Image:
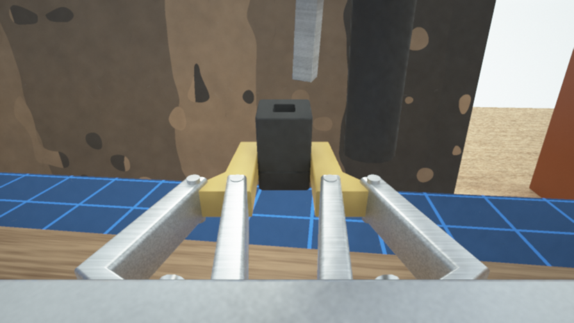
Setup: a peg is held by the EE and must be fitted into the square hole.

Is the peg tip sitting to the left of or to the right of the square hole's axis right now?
Right

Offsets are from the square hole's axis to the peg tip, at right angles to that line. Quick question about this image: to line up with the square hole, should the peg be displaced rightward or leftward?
It should be displaced leftward.

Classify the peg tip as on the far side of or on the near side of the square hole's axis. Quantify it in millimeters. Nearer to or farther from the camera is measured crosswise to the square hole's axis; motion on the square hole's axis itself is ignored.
Far side, 2 mm

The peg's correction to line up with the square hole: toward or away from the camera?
Toward

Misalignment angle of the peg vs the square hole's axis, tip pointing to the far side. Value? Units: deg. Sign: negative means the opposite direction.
2

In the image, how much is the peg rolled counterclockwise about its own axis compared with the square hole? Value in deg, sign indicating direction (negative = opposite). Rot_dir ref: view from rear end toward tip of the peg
-21
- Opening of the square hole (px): (284, 108)
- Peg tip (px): (304, 78)
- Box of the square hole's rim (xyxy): [272, 104, 295, 112]
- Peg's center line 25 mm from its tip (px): (309, 9)
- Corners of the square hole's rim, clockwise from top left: (273, 104), (294, 104), (295, 112), (272, 112)
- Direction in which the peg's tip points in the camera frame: [-0.04, 0.84, 0.54]
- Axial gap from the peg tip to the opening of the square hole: 12 mm
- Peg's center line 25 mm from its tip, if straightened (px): (306, 8)
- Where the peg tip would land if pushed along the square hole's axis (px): (304, 106)
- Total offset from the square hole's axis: 9 mm
